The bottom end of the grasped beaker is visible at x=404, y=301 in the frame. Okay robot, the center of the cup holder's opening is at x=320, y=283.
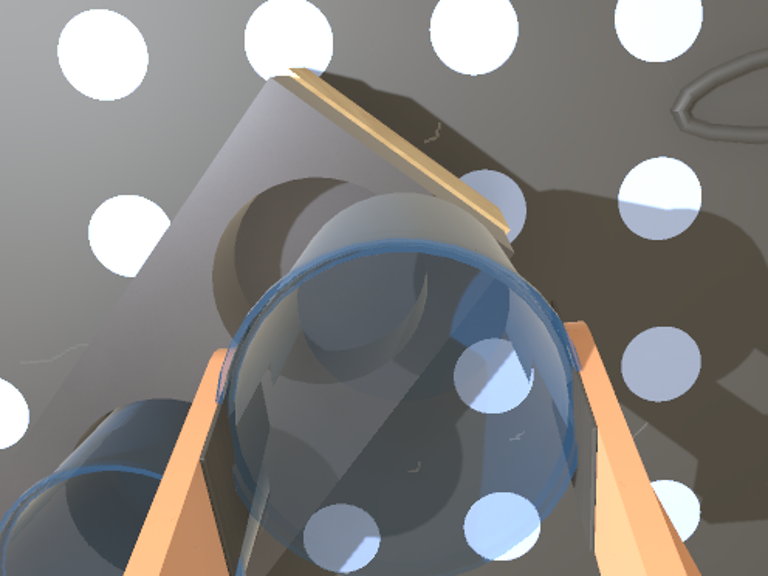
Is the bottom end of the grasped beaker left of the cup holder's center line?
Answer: No
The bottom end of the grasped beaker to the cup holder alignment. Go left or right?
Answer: Left
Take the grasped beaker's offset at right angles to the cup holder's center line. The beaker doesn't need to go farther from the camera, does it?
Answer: Yes, it does.
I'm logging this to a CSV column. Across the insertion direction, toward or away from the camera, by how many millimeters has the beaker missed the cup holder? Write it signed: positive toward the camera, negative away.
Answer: 7.9
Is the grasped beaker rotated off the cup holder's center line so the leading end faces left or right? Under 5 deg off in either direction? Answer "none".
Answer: none
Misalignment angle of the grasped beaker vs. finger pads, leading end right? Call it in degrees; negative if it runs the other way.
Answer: -1
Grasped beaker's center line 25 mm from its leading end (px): x=403, y=339
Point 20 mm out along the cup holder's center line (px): x=309, y=308
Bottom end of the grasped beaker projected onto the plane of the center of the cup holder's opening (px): x=406, y=275
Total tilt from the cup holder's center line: 1 deg
